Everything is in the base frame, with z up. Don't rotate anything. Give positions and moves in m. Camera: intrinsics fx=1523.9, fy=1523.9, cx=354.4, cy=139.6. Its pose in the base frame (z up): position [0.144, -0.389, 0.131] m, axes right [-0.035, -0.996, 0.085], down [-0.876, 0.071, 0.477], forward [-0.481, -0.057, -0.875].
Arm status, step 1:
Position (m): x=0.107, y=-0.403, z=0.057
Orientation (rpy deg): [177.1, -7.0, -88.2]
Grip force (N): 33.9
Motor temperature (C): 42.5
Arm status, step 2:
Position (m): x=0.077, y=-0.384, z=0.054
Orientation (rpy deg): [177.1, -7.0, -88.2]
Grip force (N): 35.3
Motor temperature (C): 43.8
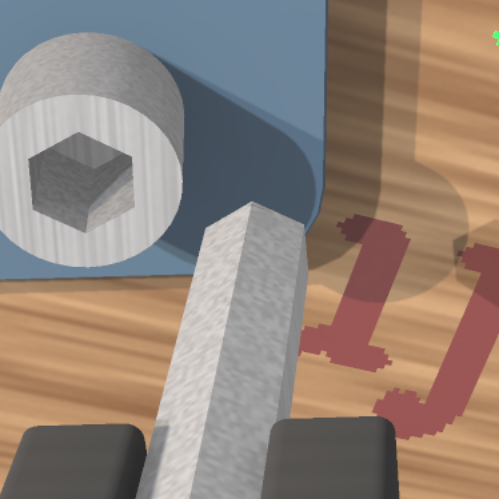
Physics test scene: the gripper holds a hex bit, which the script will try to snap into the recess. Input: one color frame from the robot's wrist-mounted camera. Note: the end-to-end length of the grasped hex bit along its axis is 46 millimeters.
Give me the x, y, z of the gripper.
x=0.077, y=-0.384, z=0.054

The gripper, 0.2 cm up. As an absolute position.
x=0.077, y=-0.384, z=0.056

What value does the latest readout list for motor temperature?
43.8 C

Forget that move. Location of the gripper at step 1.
x=0.107, y=-0.403, z=0.057
